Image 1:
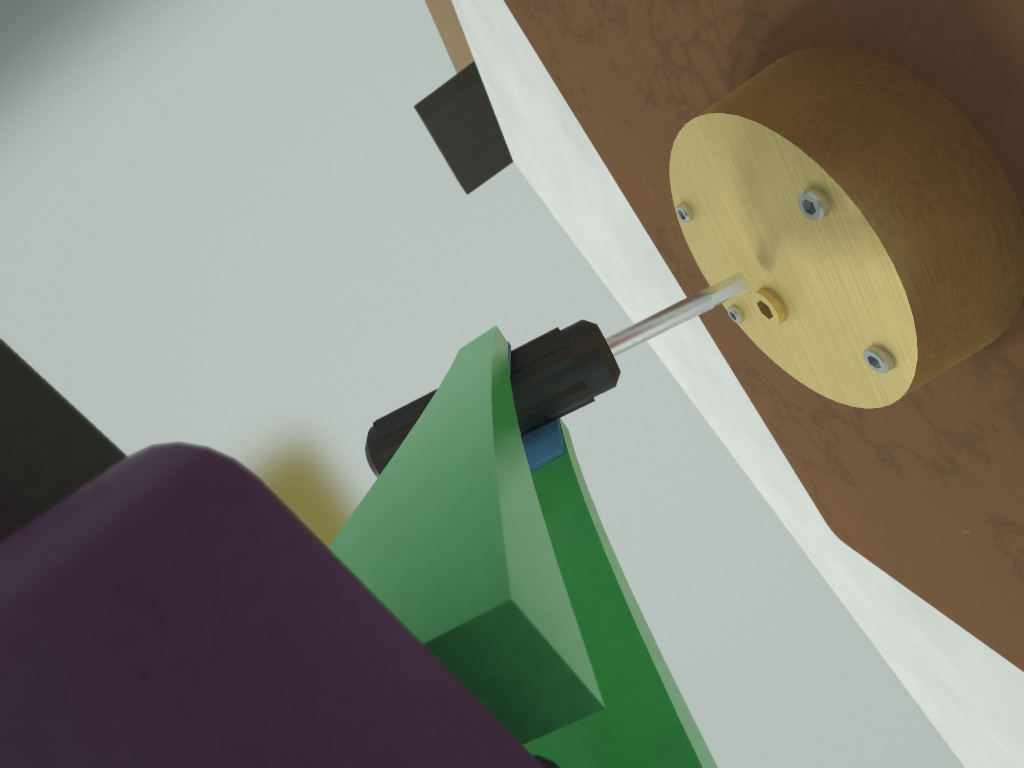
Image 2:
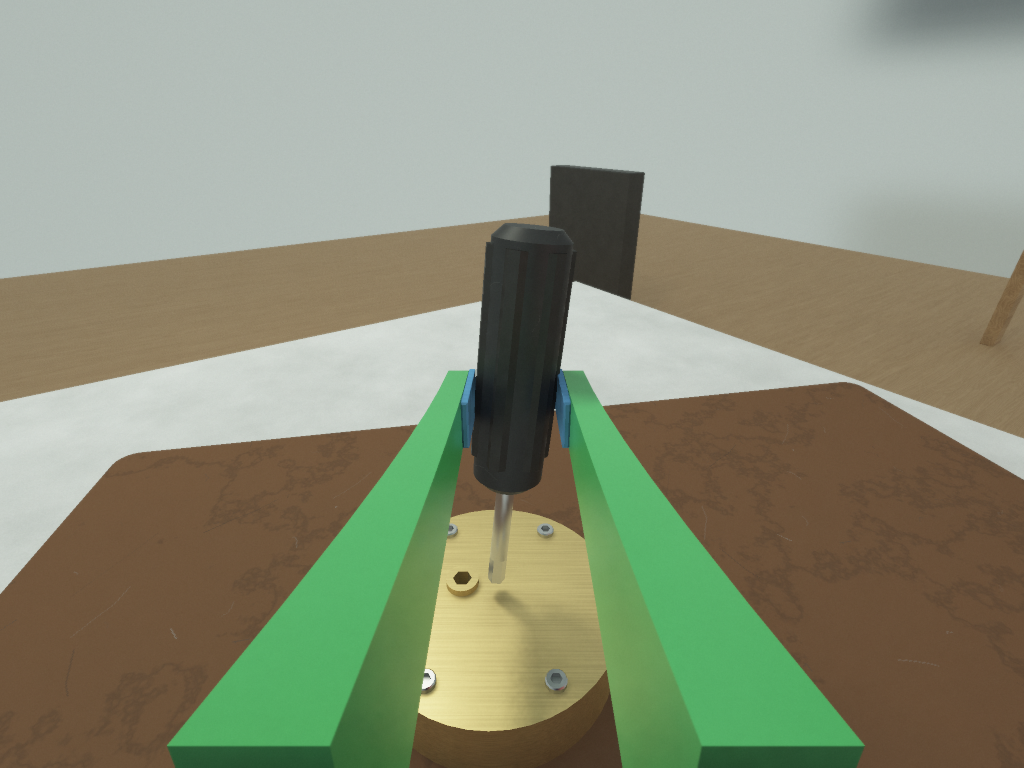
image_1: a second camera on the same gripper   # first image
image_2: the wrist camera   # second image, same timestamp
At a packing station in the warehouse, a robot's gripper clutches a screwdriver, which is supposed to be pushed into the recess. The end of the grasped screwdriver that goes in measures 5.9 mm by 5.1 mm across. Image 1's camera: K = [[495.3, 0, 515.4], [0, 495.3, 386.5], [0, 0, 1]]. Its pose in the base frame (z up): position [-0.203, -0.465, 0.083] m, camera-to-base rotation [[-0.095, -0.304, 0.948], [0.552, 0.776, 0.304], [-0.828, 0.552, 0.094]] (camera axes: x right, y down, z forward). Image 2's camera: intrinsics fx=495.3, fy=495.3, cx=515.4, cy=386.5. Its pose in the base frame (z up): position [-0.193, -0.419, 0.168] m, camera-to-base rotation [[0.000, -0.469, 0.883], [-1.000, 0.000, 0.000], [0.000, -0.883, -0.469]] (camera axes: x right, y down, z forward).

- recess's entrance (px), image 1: [764, 309]
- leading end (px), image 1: [743, 281]
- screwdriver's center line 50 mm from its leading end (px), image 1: [576, 364]
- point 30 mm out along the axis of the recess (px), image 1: [674, 368]
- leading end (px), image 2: [496, 578]
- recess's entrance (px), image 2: [462, 577]
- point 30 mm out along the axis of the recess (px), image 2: [457, 513]
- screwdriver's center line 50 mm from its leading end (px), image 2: [509, 453]
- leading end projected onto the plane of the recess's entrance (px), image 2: [496, 585]
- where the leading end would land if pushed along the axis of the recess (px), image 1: [753, 274]

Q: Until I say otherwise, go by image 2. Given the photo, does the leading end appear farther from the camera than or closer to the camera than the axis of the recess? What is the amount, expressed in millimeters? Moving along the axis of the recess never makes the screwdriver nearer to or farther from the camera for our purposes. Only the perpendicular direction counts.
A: closer, 4.4 mm

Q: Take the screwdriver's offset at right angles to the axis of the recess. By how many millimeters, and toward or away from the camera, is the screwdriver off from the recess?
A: 4.4 mm toward the camera.

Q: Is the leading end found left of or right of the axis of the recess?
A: right

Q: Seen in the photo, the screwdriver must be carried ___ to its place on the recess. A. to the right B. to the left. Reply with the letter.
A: B

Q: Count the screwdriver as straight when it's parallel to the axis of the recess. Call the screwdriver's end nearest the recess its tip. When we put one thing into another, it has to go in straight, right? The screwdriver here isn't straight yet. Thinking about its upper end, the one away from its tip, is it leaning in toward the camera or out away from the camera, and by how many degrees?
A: Out away from the camera, 5 degrees.

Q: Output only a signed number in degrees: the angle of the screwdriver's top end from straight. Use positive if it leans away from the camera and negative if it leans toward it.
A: 5

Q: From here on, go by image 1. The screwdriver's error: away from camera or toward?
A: Toward the camera.

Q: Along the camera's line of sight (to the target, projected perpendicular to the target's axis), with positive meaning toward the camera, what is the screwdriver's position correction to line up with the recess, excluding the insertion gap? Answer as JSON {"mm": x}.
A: {"mm": -7.9}
